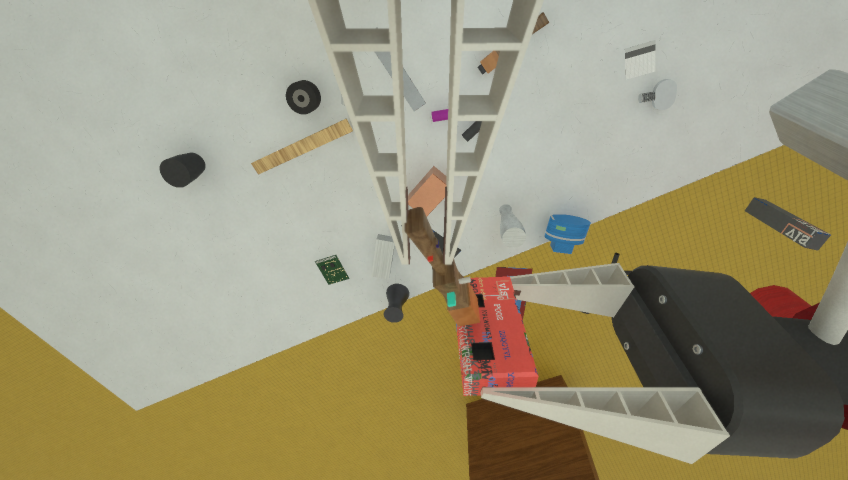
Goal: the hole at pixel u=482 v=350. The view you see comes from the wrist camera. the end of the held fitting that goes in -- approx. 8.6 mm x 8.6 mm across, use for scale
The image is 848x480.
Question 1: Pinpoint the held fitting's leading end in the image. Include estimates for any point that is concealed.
(470, 316)

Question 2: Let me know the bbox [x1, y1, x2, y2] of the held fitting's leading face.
[462, 308, 479, 325]

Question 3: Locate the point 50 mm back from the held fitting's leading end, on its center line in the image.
(439, 263)

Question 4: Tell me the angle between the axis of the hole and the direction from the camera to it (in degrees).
36°

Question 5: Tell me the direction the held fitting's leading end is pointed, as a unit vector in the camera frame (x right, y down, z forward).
[0.35, 0.60, 0.72]

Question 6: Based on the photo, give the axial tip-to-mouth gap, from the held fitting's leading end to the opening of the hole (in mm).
3.3 mm

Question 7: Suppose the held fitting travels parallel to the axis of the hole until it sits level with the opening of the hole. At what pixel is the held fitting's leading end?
(470, 320)

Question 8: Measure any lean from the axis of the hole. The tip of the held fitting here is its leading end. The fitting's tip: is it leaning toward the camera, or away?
away

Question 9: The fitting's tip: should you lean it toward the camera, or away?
toward

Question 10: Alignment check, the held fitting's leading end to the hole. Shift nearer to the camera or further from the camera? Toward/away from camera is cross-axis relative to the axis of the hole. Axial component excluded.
nearer

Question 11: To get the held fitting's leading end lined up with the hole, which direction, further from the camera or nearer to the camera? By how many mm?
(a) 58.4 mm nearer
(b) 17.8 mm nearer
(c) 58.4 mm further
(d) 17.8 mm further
b

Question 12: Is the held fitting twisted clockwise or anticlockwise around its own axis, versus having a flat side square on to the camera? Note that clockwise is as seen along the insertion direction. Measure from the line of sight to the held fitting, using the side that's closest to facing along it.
clockwise

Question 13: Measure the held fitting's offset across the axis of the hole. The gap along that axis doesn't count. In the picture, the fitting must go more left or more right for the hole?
More right

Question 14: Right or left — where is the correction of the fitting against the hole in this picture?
Right

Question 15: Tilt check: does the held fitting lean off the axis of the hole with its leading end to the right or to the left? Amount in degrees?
right, 16°

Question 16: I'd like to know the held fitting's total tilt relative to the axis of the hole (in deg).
22°
